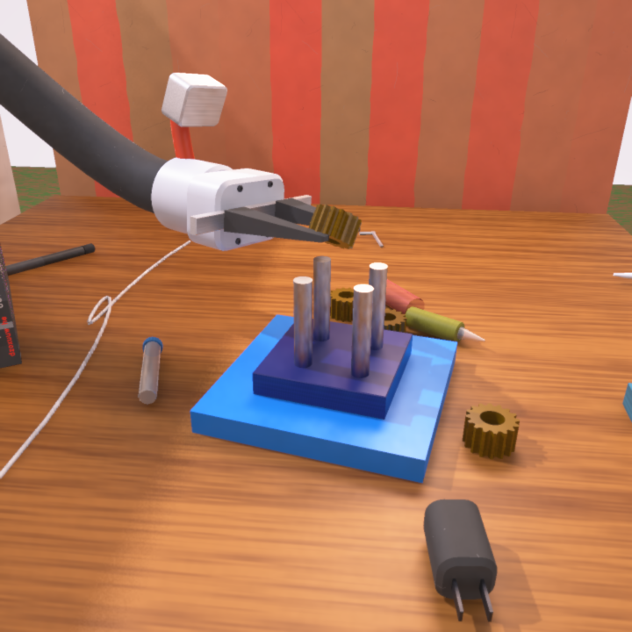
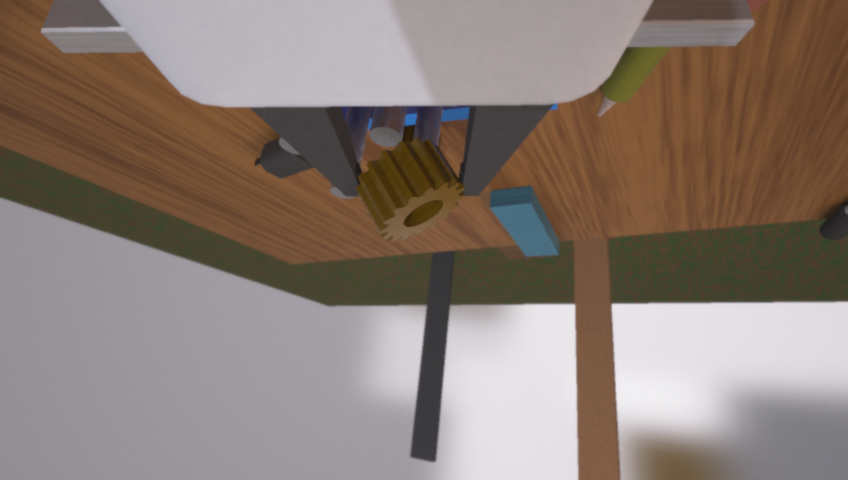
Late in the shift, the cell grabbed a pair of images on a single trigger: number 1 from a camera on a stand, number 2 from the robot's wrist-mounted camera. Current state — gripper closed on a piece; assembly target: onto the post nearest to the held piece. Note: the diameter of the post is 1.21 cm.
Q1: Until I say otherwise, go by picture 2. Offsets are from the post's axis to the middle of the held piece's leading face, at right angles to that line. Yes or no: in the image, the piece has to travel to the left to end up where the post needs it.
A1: Yes

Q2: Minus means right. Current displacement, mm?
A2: -6 mm

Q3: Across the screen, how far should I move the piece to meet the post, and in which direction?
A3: 6 mm to the left

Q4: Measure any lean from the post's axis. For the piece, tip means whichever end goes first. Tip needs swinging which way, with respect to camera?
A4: Toward the camera.

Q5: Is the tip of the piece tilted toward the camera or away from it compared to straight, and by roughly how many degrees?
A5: Away from the camera, 7°

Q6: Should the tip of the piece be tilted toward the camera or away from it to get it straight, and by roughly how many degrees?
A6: Toward the camera, 7°

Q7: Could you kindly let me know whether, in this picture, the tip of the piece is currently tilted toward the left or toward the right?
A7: The tip is tilted toward the left.

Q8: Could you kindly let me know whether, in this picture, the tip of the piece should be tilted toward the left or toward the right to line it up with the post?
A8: The tip should be tilted toward the right.

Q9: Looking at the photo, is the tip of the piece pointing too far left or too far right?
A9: It's pointing too far left.
